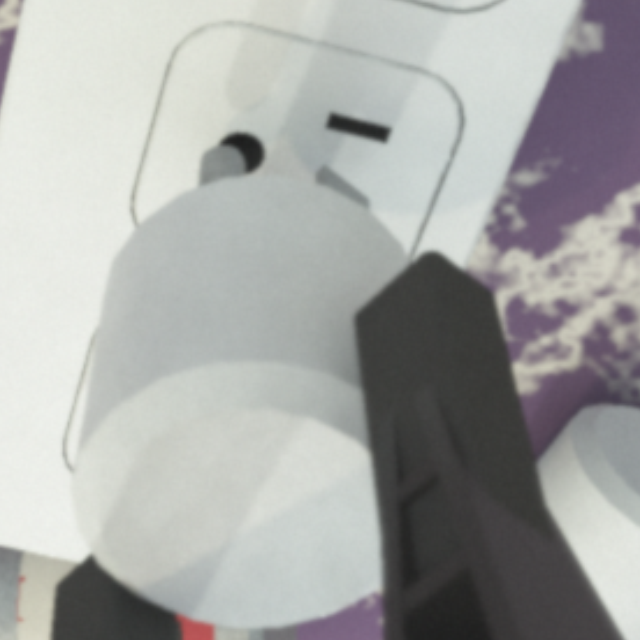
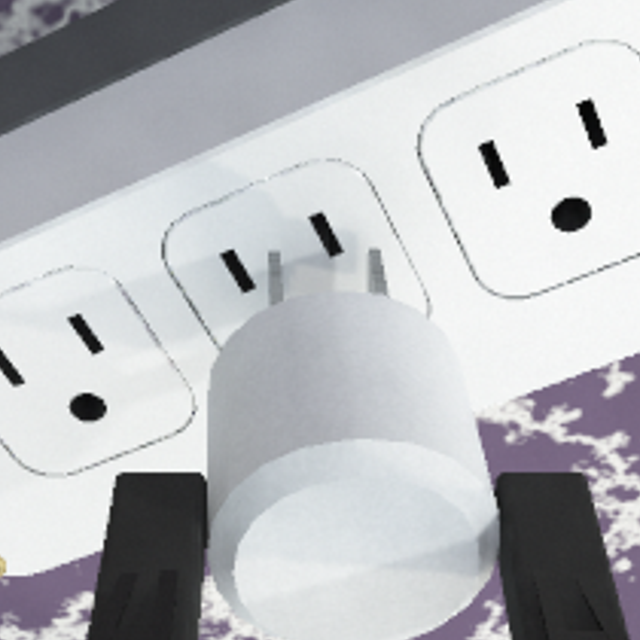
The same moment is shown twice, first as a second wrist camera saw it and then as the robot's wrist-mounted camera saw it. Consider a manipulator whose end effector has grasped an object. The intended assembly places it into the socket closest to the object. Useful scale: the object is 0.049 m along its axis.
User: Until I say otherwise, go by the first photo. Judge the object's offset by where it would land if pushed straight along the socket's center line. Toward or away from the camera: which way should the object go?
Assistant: Toward the camera

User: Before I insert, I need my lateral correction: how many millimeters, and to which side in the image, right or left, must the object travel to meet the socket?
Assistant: 3.0 mm, right

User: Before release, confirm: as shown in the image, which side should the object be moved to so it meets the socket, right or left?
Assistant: Right

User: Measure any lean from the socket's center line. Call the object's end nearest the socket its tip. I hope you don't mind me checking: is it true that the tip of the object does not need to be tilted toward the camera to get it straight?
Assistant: Yes

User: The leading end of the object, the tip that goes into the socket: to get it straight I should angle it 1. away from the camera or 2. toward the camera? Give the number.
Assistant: 1

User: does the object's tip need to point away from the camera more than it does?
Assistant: yes

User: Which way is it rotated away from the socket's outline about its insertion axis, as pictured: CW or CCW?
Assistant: CW
